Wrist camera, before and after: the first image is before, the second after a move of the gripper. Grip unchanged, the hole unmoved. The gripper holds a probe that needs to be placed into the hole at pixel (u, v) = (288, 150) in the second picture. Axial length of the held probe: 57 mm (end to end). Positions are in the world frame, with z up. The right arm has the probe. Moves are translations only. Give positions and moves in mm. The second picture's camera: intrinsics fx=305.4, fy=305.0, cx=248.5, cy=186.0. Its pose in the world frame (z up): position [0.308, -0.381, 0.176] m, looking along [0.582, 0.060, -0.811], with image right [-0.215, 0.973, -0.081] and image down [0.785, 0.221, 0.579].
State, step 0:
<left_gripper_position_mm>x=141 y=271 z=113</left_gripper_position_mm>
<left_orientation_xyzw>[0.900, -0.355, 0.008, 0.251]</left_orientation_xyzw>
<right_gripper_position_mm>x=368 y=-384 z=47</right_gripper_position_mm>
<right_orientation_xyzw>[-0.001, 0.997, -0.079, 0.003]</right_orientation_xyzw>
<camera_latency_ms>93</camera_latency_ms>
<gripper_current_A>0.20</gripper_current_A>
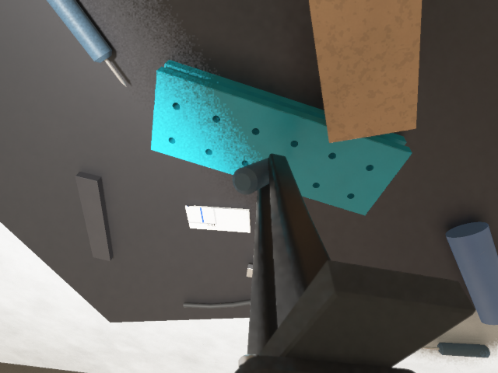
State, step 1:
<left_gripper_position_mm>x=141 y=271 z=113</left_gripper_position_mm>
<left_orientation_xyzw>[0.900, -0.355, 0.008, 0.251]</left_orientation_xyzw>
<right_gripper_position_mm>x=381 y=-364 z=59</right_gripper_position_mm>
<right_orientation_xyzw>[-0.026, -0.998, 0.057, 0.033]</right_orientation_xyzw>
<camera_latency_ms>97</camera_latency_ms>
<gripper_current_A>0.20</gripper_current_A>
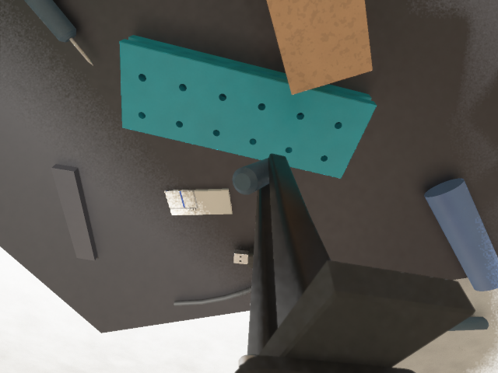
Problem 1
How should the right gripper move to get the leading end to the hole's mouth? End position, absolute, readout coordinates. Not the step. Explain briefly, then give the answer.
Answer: Now at x=381 y=-364 z=59
Move by x=0 y=1 z=-13
x: 381 + 0 = 381
y: -364 + 1 = -363
z: 59 - 13 = 46
Final answer: x=381 y=-363 z=46
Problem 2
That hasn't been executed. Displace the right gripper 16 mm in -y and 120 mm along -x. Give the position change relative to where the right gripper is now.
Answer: x=-120 y=-16 z=0
